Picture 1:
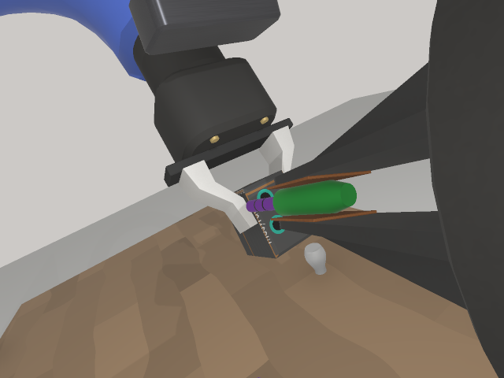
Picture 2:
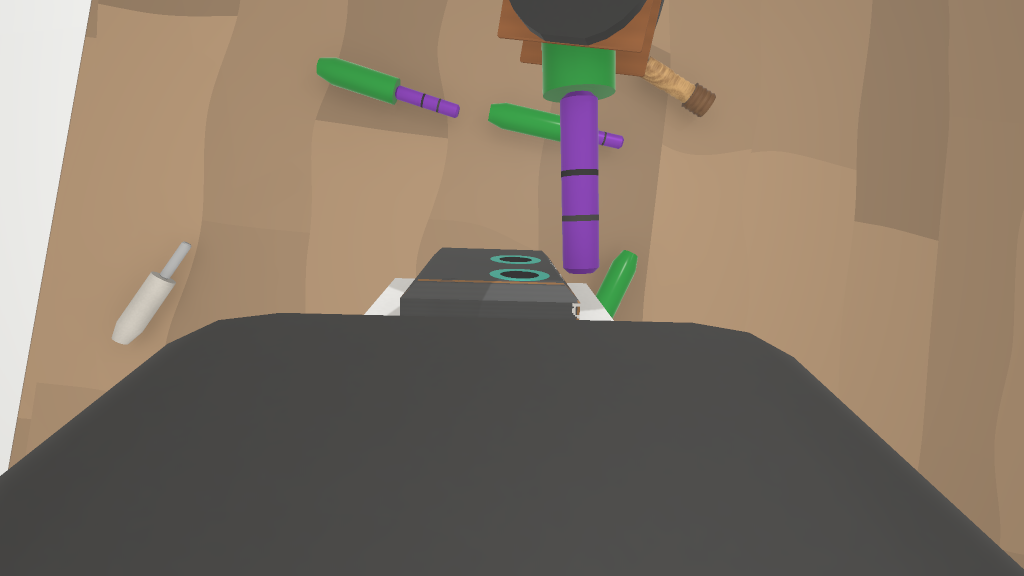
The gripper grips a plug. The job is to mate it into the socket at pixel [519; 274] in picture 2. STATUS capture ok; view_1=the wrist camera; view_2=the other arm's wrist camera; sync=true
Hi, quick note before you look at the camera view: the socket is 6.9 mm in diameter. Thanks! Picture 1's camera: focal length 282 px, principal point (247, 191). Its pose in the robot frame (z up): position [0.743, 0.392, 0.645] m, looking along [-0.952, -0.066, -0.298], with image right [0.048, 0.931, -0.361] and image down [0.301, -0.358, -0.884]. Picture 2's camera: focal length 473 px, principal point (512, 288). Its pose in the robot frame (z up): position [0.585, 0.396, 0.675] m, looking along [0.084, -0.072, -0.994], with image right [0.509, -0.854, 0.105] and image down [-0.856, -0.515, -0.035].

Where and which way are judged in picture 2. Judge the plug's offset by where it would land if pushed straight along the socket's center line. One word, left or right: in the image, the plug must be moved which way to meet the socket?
left
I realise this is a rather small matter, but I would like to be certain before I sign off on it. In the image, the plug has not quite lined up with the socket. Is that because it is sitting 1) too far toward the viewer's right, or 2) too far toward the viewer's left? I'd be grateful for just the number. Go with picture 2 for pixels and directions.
1
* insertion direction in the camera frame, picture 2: [-0.04, 0.97, 0.22]
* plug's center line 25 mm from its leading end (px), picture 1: (277, 203)
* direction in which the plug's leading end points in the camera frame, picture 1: [-0.49, 0.10, 0.87]
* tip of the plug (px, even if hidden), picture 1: (250, 206)
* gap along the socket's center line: 0.8 mm
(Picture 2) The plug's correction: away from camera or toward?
Toward the camera.
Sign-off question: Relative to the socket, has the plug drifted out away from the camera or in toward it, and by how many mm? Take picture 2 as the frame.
Out away from the camera, 1.2 mm
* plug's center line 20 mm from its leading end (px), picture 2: (579, 155)
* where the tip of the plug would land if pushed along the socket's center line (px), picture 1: (249, 206)
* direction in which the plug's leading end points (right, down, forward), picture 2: [0.03, 0.99, 0.14]
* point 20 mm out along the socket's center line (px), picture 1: (284, 192)
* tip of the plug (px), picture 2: (581, 272)
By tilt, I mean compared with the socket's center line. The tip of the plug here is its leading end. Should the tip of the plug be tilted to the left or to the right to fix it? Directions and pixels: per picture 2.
The tip should be tilted to the left.
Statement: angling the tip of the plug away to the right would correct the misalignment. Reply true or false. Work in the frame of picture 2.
false
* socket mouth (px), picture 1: (265, 198)
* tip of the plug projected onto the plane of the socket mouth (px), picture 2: (580, 276)
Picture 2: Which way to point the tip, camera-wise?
Away from the camera.
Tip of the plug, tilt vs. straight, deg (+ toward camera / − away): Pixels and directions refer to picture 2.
4°
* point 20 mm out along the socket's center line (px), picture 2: (524, 157)
